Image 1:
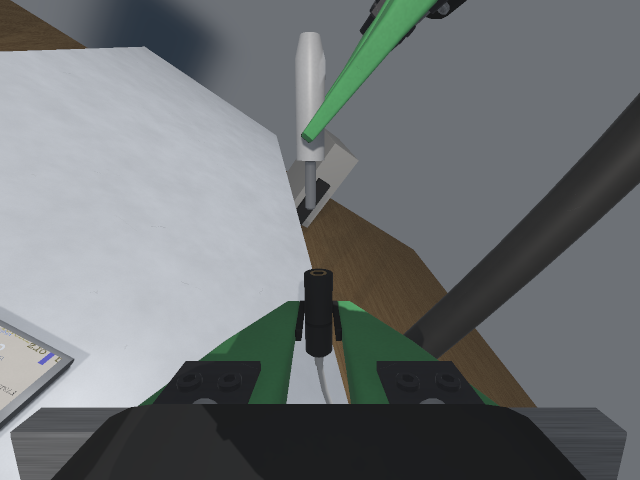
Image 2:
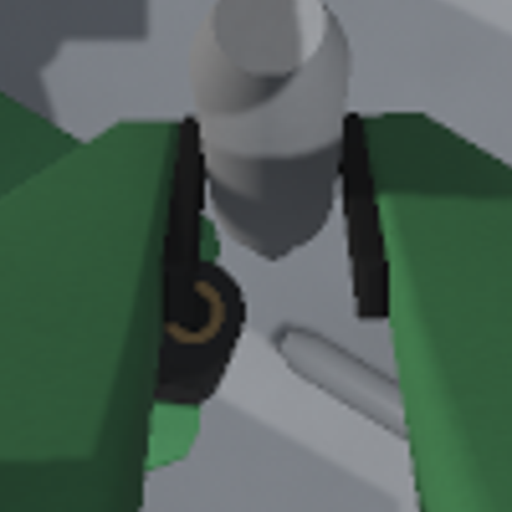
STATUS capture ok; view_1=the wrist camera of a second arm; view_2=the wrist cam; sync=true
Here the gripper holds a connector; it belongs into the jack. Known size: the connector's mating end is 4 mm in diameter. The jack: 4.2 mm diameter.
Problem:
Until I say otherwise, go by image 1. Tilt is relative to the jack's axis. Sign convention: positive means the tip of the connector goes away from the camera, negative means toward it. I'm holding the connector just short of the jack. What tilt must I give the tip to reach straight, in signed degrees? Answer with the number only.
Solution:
-5
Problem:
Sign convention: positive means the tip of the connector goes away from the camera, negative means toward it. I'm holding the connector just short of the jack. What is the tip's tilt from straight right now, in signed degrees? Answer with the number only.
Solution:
5
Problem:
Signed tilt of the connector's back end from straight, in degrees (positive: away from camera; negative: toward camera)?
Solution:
-5°
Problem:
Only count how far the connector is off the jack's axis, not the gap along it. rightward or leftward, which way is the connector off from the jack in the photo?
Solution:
leftward
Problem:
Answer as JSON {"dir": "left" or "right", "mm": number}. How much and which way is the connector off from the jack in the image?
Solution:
{"dir": "left", "mm": 3}
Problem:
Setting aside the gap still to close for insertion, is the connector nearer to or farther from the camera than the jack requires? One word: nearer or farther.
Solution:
farther
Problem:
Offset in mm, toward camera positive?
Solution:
-6 mm
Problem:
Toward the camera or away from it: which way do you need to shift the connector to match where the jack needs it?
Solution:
Toward
